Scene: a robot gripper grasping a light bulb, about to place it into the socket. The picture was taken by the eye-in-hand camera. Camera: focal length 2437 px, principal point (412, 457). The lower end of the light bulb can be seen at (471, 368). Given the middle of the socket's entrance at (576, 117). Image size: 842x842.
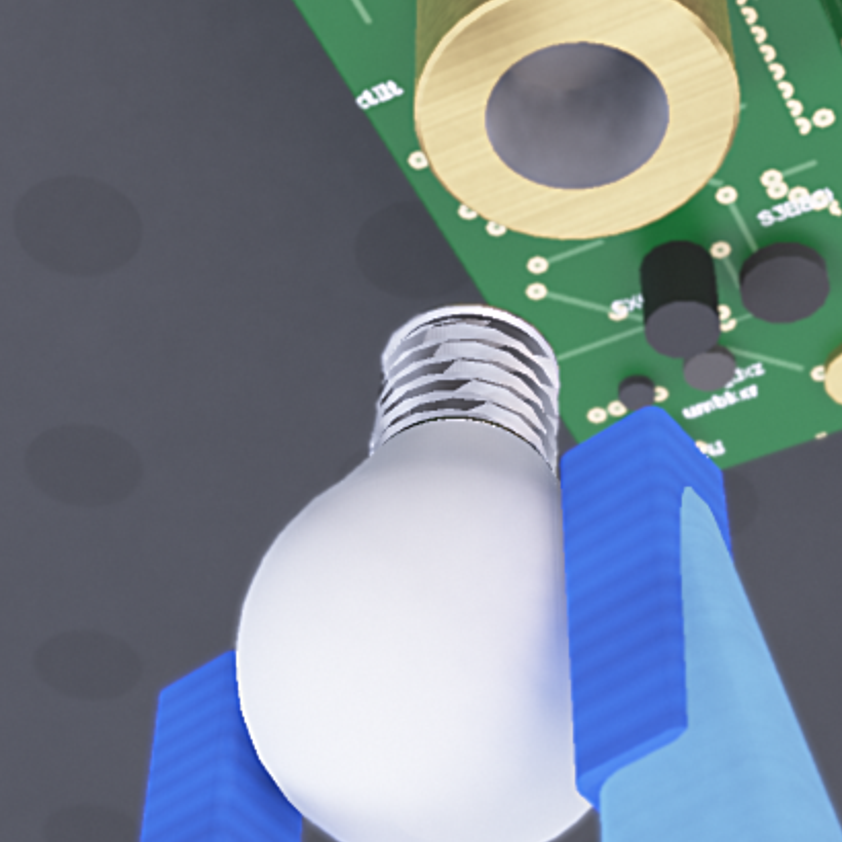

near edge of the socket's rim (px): (576, 41)
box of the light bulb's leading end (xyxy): [385, 300, 558, 433]
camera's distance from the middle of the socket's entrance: 17.3 cm
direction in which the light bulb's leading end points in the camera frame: [0.08, -0.67, 0.74]

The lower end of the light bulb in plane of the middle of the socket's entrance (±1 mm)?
no
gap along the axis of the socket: 19.8 mm
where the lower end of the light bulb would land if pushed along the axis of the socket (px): (470, 180)

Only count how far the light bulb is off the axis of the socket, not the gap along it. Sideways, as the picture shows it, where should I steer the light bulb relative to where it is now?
Further right

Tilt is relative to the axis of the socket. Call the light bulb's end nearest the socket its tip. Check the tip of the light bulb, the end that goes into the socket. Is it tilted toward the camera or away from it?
Away from it

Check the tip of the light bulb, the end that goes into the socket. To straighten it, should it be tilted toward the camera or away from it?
Toward the camera

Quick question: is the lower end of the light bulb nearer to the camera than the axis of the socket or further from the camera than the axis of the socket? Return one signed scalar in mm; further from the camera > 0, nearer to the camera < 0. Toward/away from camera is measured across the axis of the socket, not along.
5.3

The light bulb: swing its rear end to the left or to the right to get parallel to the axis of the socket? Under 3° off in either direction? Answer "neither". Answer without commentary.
right

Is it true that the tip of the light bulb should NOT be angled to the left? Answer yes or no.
no
